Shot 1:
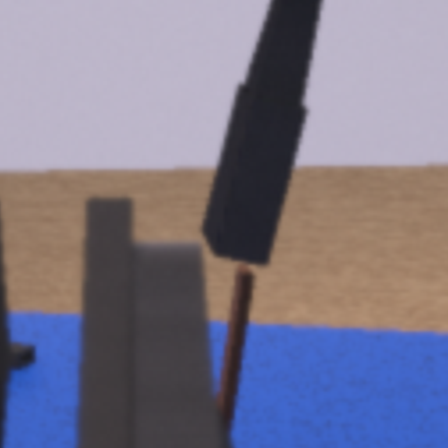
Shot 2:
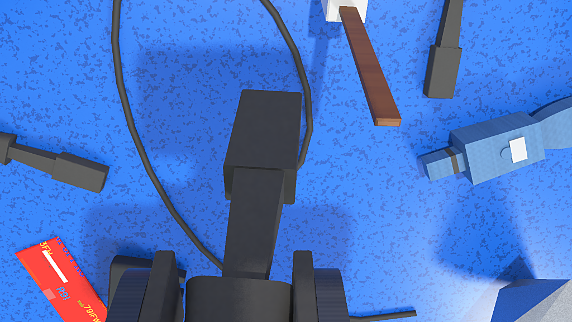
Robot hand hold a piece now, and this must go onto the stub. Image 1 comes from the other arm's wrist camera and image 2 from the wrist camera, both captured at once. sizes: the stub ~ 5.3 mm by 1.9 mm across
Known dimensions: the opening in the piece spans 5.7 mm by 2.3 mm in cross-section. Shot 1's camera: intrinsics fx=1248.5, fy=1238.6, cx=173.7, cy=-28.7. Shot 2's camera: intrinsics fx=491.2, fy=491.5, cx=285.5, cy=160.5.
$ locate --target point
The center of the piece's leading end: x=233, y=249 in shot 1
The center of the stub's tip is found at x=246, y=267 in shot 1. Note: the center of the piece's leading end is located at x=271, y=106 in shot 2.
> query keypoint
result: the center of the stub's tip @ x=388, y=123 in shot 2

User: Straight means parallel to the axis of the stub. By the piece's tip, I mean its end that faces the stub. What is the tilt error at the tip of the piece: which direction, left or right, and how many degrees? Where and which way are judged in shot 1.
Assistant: Left, 6°

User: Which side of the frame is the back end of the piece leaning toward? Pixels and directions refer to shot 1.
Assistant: Right
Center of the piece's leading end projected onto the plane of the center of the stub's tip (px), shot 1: x=225, y=302
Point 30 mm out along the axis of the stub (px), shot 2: x=426, y=228
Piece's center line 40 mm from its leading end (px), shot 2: x=241, y=300

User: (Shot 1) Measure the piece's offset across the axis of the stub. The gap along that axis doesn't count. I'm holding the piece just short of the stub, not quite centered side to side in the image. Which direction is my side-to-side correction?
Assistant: Rightward.

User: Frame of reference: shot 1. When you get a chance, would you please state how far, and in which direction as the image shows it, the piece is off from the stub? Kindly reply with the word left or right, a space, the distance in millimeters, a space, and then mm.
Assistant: left 2.1 mm
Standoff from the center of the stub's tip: 0.0068 m
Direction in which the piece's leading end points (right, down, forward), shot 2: [0.07, -0.66, 0.75]
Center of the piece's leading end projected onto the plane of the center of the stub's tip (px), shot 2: x=271, y=88
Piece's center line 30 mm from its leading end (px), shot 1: x=291, y=22
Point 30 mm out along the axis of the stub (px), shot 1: x=276, y=66

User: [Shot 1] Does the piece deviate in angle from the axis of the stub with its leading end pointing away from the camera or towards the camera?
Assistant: Away

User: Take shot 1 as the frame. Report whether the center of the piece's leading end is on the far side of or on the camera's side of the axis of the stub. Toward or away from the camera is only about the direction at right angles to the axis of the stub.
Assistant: Camera's side

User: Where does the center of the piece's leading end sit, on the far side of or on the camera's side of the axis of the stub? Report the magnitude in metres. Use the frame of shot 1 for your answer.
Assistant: Camera's side, 0.0248 m

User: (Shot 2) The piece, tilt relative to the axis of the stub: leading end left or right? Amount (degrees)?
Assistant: Right, 6 degrees

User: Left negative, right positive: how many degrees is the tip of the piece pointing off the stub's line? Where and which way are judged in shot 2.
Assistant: 6°

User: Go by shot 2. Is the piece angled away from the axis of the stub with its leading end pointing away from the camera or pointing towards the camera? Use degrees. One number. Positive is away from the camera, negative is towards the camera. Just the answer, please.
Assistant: -3

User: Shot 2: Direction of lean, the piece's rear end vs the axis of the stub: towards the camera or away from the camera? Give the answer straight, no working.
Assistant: Away
